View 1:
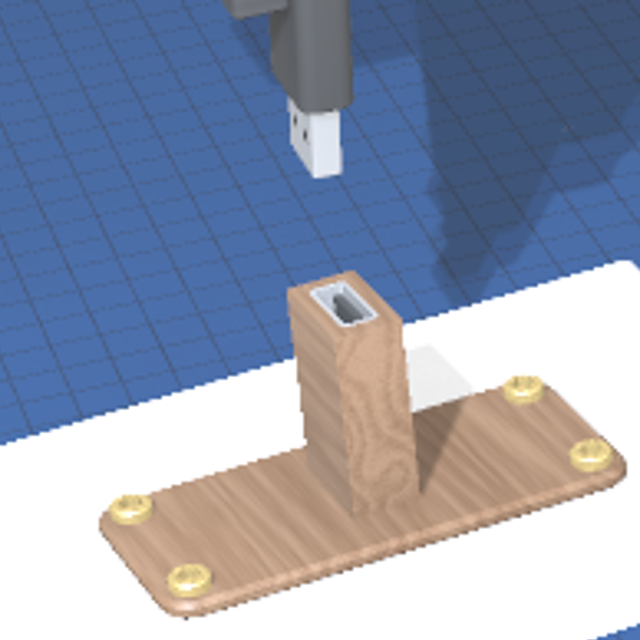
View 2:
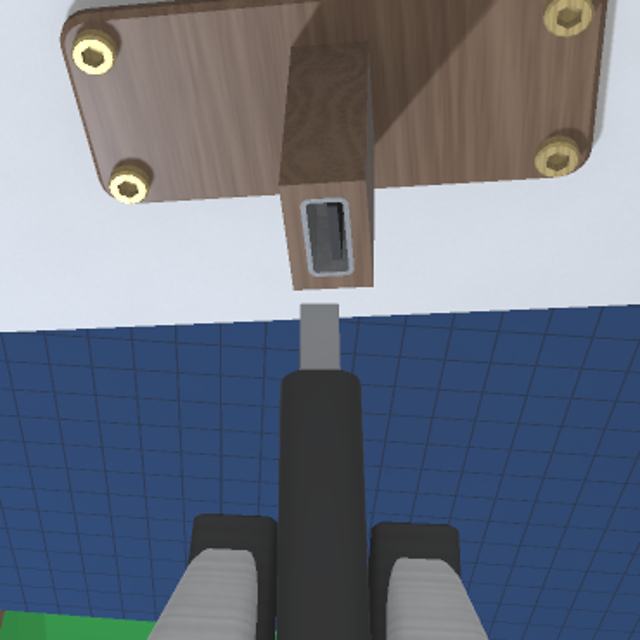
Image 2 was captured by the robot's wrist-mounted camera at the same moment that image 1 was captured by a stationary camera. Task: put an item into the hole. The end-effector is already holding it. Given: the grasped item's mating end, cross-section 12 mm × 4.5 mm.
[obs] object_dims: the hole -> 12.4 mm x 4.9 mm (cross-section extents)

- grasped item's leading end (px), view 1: (316, 159)
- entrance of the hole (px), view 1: (343, 304)
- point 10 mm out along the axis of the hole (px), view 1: (337, 246)
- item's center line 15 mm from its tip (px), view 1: (311, 69)
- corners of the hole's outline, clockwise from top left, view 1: (313, 292), (342, 283), (374, 316), (345, 324)
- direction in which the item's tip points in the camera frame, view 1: [0.03, 0.78, 0.62]
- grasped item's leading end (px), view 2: (318, 335)
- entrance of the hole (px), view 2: (327, 238)
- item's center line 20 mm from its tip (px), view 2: (320, 472)
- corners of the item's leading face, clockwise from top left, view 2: (300, 301), (338, 301), (335, 367), (299, 367)
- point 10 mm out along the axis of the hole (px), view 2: (325, 289)
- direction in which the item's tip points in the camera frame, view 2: [0.04, -0.80, 0.60]
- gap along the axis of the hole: 22.8 mm
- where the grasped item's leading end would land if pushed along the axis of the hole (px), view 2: (324, 212)
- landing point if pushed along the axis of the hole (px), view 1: (331, 292)
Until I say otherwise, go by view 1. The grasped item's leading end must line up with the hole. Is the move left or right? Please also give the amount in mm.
1.7 mm right
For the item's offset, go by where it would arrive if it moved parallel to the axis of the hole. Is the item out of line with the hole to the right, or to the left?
left
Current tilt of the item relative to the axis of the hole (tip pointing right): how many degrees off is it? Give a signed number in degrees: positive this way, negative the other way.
-3
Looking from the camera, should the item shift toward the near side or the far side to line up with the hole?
Near side
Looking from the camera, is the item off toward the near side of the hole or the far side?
Far side
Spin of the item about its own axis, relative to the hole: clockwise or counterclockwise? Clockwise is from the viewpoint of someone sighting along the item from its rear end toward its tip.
clockwise
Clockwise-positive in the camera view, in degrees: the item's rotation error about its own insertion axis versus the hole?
6°
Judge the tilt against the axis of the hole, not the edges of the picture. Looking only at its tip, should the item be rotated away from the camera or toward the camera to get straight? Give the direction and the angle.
Toward the camera, 2°
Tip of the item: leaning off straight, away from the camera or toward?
Away
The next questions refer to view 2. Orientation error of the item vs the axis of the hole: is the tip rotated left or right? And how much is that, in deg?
3° left
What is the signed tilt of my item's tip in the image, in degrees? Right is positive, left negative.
-3°
